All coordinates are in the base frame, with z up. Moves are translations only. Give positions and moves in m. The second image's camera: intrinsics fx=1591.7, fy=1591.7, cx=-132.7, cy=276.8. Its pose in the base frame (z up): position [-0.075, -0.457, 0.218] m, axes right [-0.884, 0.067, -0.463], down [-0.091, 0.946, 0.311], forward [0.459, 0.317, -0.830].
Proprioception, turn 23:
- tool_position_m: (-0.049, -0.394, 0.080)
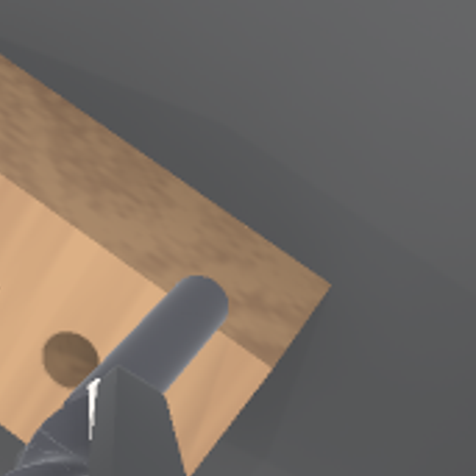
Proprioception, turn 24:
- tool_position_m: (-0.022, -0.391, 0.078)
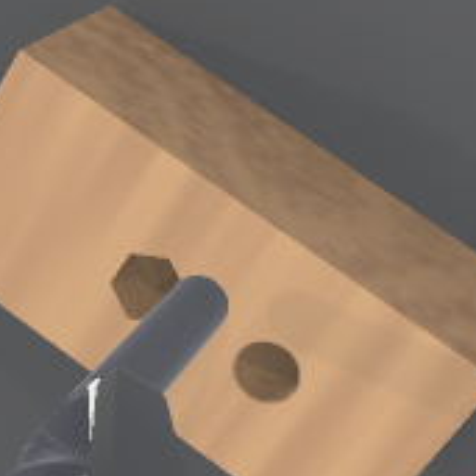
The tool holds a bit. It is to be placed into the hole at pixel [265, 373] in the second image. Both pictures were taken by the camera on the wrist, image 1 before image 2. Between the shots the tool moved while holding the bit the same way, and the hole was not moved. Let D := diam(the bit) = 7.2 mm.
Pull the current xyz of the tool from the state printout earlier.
(-0.022, -0.391, 0.078)
